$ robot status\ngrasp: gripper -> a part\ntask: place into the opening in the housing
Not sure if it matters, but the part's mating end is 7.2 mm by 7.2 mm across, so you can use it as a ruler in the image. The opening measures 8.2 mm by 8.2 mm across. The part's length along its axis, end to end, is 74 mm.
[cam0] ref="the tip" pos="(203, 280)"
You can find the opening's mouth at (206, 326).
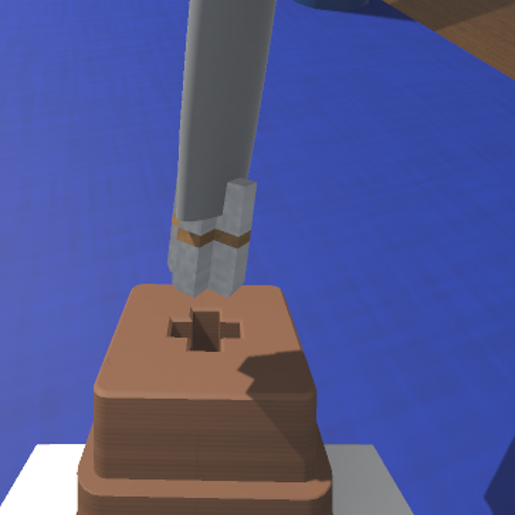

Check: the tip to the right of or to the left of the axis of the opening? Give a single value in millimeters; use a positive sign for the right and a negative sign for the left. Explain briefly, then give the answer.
Tip at (203, 280), opening at (206, 326)
Gap along the axis ≈ 10.3 mm
Pushed straight in, it lands at (203, 387)
Its miss has a component of 2.2 px to the left
Scale that way ≈ 9.4 px/mm
Offset = 2.2 / 9.4 = 0.2 mm
Answer: -0.2
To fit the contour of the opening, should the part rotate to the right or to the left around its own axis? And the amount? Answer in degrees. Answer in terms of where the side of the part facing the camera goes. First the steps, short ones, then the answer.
Across its tip, its midline runs from (176, 268) to (233, 293)
Matched to the opening, that would run from (170, 275) to (237, 284)
So it's rolled about 32° to the left
Answer: 32° right
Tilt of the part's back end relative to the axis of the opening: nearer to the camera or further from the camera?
Nearer
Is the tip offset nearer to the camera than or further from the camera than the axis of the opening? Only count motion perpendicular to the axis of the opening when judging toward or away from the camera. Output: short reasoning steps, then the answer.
Tip at (203, 280), opening at (206, 326)
Gap along the axis ≈ 10.3 mm
Pushed straight in, it lands at (203, 387)
Its miss has a component of 60.3 px nearer to the camera
Scale that way ≈ 6.14 px/mm
Offset = 60.3 / 6.14 = 9.8 mm
Answer: Nearer
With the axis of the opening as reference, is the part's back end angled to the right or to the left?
Right
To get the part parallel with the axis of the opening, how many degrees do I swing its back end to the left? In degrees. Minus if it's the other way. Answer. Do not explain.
6
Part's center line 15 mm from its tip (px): (222, 122)
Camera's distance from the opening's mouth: 5.6 cm
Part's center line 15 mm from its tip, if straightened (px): (204, 120)
